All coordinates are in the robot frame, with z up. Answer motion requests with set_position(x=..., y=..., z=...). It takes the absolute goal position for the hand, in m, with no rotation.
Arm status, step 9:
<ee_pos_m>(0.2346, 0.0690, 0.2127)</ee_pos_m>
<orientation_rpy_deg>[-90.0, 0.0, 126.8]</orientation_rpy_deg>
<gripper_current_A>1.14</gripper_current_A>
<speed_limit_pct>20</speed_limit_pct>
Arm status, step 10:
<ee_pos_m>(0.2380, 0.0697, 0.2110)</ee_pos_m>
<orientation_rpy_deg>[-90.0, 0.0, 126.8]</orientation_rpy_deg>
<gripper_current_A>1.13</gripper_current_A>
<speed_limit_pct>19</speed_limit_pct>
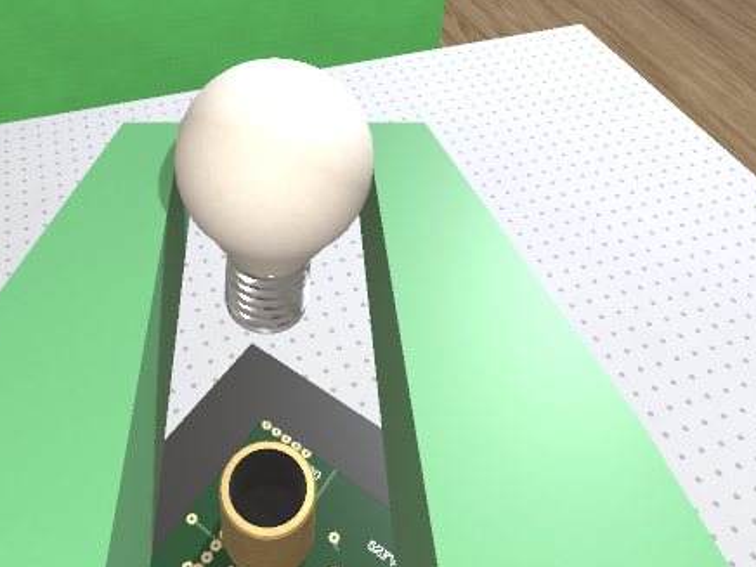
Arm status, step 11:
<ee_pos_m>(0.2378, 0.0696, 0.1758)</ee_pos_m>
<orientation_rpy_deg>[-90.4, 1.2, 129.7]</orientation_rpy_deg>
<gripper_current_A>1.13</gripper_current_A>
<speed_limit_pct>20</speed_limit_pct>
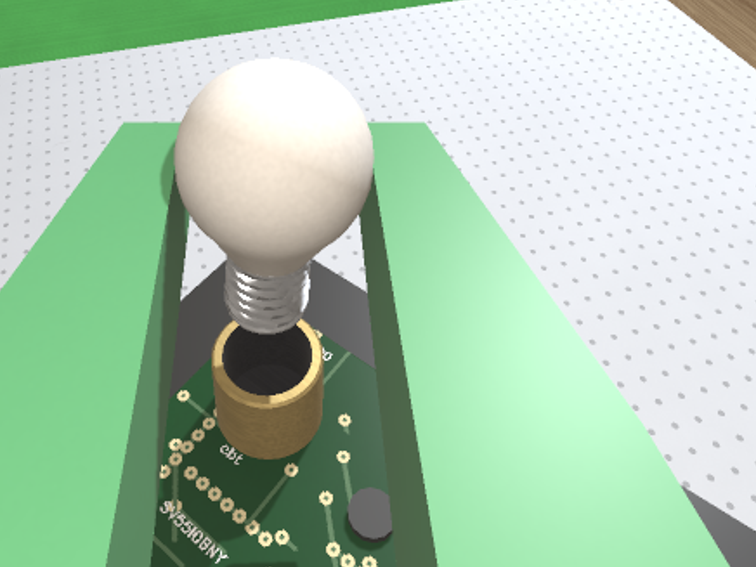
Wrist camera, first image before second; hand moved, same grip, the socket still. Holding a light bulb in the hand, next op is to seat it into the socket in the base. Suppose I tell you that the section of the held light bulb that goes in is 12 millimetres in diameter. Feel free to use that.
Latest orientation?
[-90.4, 1.2, 129.7]
